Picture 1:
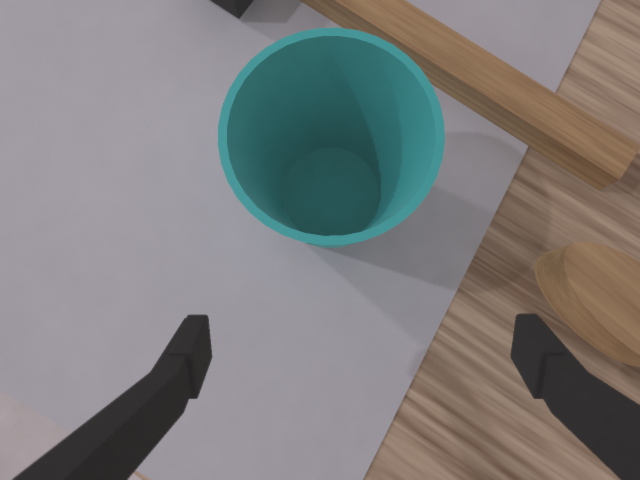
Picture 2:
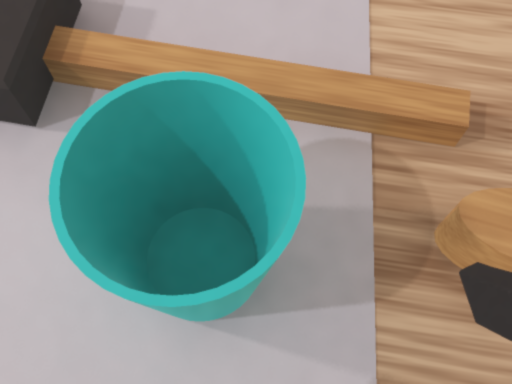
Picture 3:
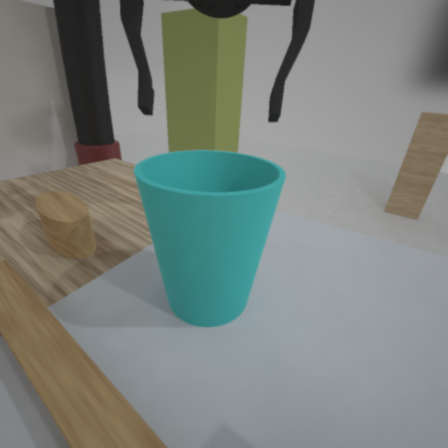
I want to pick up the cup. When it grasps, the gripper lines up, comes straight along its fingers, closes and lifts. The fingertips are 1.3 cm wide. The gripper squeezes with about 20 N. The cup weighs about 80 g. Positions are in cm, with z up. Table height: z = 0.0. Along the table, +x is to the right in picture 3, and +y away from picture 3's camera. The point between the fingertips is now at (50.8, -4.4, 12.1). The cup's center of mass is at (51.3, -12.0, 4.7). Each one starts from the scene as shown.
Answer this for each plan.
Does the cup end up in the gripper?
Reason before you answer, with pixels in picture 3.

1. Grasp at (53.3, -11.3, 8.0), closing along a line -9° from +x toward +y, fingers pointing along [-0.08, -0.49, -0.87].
Open fingertips: (170, 188) and (318, 203)
Their height above the table: 8.0 cm
Way in: a finger hits the cup at (177, 152).
Answer: No

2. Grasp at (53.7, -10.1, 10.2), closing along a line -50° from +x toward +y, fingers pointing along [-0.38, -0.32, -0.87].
Open fingertips: (204, 143) and (313, 177)
Their height above the table: 10.2 cm
Way in: clear.
The fingers overlap it by 0.2 cm from their tips.
They meet a corner or a slope.
That's too steep for friction to hold.
Answer: No

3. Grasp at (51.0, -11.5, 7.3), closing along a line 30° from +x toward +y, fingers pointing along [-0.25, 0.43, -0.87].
Open fingertips: (129, 219) and (264, 194)
Their height above the table: 7.3 cm
Way in: clear.
The fingers overlap it by 3.5 cm from their tips.
Width at the pads: 8.3 cm
Once gripped, the pads press on it about 10° from head-on.
Weight: about 80 g
Center of mass: (209, 243)
The pads can hold that.
Answer: Yes
